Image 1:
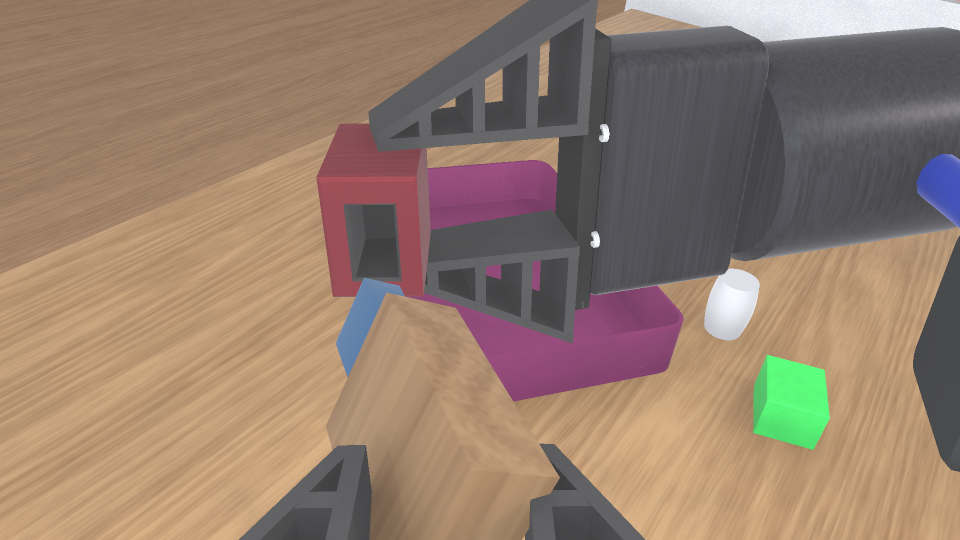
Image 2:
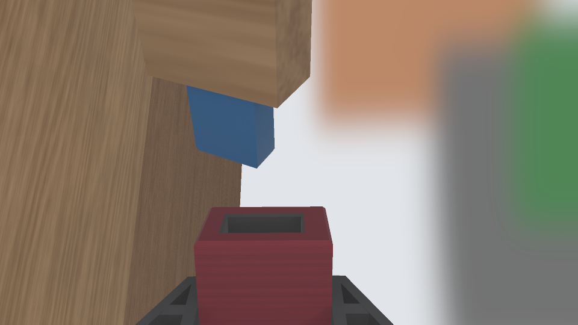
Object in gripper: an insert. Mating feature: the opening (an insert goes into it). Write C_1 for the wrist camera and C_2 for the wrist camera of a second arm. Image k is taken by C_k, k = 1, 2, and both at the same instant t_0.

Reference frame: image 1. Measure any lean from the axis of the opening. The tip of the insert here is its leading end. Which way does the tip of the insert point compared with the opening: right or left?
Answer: Left
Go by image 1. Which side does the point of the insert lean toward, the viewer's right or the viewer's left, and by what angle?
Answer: The viewer's left, 20°
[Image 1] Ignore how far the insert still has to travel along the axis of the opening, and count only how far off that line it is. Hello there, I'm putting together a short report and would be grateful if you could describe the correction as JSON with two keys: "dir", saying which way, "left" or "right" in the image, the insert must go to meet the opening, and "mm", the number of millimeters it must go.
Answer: {"dir": "left", "mm": 2.1}
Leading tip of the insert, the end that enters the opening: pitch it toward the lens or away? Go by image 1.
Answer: Toward the lens
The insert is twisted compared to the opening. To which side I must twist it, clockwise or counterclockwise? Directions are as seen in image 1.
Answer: Counterclockwise
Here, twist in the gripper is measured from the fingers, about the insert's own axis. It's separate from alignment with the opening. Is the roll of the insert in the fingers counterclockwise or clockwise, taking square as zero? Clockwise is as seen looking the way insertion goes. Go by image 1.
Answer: clockwise
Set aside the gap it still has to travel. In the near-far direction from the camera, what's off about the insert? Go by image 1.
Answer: It's too far from the camera.
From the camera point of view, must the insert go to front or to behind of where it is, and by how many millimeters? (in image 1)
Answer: To front, 6.5 mm
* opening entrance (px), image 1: [373, 243]
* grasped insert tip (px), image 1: [366, 312]
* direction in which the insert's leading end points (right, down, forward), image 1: [-0.35, -0.50, 0.79]
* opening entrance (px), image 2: [263, 222]
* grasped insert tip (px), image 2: [235, 150]
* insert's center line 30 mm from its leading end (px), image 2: [225, 42]
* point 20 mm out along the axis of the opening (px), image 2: [261, 153]
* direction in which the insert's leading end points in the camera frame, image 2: [0.01, 0.80, 0.60]
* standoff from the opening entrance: 20.9 mm
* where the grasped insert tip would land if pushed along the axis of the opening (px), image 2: [238, 223]
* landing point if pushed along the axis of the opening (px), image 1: [376, 266]
